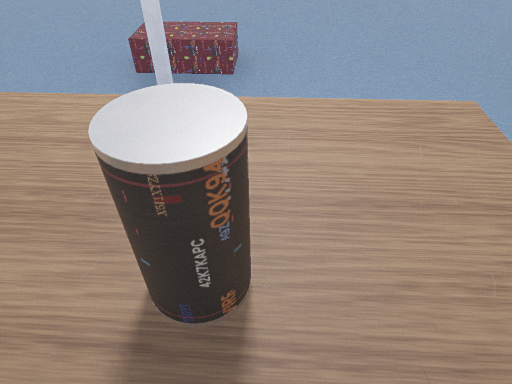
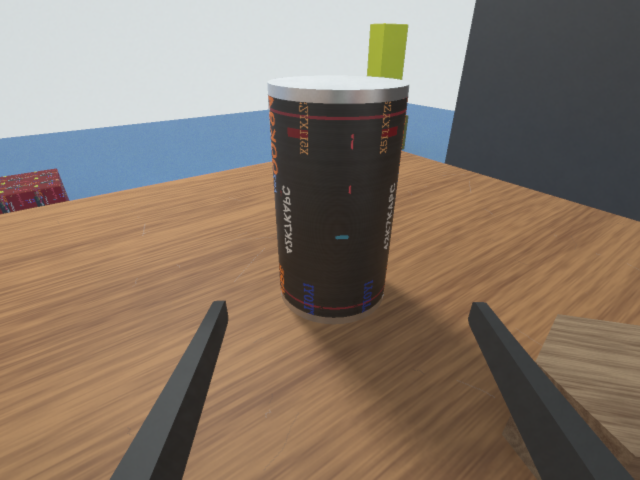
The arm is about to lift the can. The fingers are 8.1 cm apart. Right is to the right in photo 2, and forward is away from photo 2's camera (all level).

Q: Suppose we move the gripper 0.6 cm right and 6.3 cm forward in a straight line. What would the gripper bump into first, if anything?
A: Nothing
